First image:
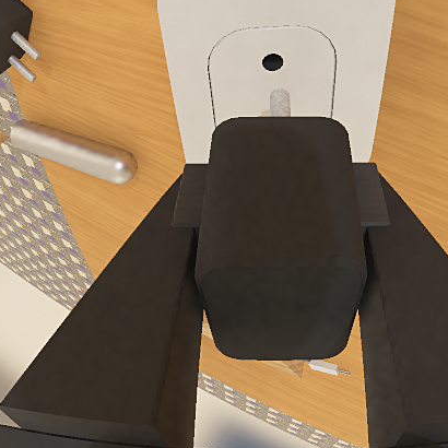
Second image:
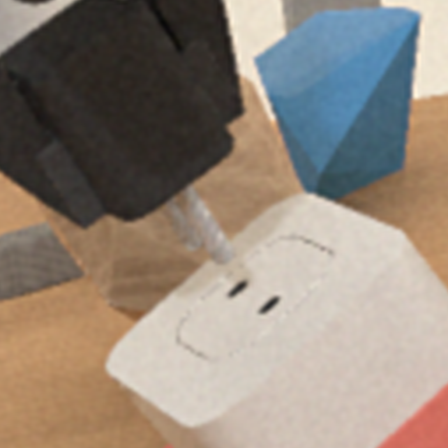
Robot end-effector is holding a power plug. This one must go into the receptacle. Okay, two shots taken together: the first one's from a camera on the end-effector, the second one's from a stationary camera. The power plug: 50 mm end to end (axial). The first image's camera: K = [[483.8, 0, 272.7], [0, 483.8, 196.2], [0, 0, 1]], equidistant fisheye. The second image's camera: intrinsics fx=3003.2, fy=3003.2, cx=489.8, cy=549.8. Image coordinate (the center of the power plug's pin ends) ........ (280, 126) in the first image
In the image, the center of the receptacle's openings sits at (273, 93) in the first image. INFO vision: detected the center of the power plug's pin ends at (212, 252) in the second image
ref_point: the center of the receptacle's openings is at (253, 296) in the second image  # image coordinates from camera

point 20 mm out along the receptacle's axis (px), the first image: (281, 148)
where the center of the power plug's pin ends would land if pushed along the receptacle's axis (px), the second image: (249, 298)
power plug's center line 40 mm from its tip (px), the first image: (280, 275)
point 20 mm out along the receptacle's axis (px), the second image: (188, 217)
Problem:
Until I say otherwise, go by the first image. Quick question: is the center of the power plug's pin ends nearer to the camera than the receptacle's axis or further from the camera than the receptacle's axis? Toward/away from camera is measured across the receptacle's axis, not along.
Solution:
further
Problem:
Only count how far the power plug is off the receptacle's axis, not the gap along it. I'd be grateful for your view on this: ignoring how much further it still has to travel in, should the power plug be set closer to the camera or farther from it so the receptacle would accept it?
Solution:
closer
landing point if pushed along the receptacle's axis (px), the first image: (275, 96)
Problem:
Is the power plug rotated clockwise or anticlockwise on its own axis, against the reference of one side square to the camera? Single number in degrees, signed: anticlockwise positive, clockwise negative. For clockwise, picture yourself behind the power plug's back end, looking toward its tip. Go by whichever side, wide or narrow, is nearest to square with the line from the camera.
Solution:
0
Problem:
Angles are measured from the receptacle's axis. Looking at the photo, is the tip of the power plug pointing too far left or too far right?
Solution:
It's pointing too far right.
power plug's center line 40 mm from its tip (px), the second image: (93, 75)
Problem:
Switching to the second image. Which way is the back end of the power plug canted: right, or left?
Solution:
It's canted right.
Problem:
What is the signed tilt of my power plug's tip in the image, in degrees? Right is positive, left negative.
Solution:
-5°
